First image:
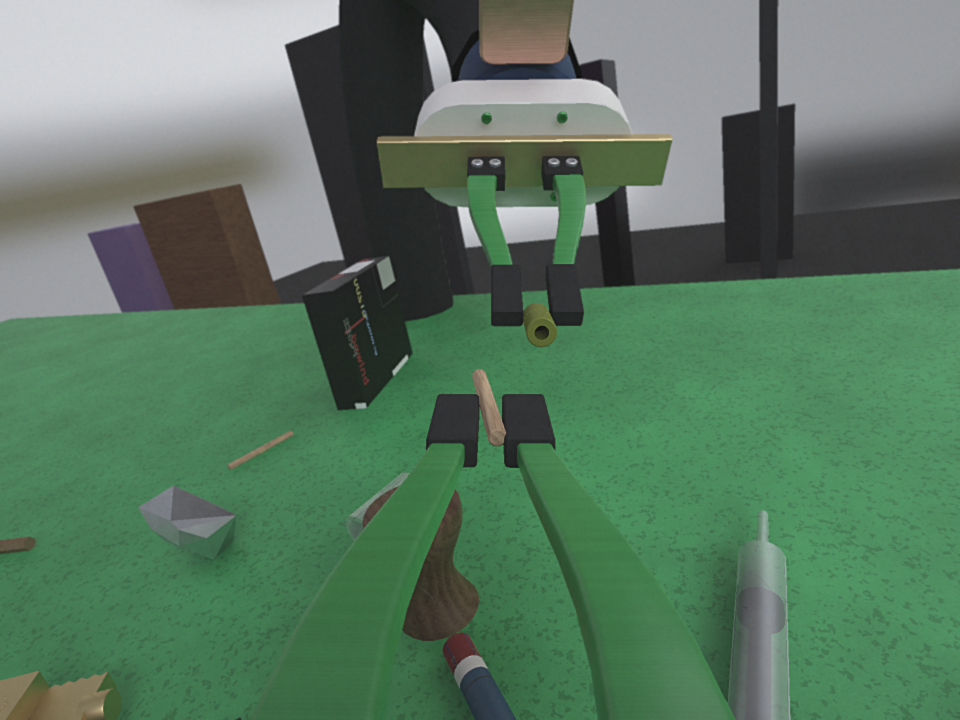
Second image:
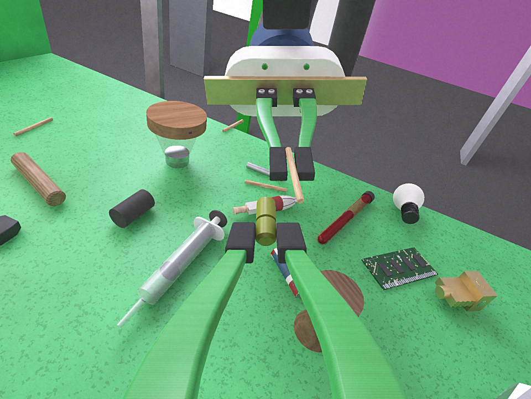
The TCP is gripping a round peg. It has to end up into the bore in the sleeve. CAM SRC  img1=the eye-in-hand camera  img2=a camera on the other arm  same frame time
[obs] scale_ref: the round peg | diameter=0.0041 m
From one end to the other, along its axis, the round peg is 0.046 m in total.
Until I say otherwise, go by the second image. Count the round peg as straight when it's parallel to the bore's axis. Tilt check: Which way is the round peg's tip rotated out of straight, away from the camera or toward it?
The tip is rotated 2.5° away from the camera.

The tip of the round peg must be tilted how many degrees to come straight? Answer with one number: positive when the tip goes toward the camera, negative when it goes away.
+2.5°

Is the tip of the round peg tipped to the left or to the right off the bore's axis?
Right

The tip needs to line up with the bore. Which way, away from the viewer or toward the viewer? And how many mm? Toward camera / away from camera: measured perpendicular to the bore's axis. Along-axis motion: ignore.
11.5 mm toward

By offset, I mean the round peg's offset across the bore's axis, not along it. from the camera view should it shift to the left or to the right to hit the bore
to the left
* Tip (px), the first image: (479, 375)
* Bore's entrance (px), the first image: (541, 332)
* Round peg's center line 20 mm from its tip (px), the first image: (485, 397)
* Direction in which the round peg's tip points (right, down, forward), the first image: [-0.09, -0.25, 0.96]
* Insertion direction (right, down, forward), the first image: [0.02, -0.29, 0.96]
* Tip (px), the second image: (300, 201)
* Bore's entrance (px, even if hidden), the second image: (266, 202)
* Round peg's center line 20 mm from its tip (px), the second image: (294, 176)
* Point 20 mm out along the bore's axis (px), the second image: (266, 176)
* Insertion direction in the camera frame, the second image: [0.00, 0.70, -0.71]
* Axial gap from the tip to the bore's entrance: 11.0 mm
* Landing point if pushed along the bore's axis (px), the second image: (302, 216)
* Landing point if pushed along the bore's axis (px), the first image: (479, 364)

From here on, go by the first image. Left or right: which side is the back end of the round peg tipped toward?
Right

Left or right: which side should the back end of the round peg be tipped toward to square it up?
Left
